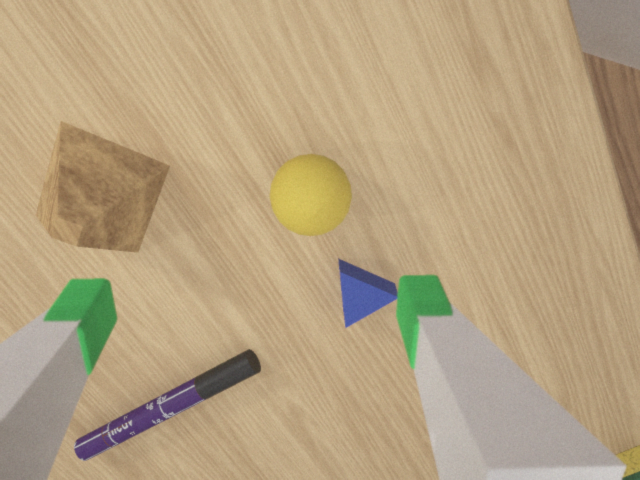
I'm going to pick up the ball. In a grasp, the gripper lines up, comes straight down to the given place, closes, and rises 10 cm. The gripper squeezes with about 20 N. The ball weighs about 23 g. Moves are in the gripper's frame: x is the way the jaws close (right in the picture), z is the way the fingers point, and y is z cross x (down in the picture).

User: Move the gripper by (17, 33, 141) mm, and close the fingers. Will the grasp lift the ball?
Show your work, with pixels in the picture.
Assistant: Open fingertips: (241, 200) and (378, 199)
Their height above the table: 24 mm
Way in: clear.
The fingers overlap it by 18 mm from their tips.
Width at the pads: 40 mm
Once gripped, the pads press on it about 10° from head-on.
Weight: about 23 g
Center of mass: (310, 195), 1 mm horizontally from the middle of where it's gripped
The pads can hold that.
Answer: Yes

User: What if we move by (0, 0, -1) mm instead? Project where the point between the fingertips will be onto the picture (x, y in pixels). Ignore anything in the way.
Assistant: (257, 301)

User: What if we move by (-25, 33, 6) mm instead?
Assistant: (173, 387)

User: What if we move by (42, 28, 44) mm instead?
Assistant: (388, 293)

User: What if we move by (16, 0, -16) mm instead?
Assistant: (326, 336)
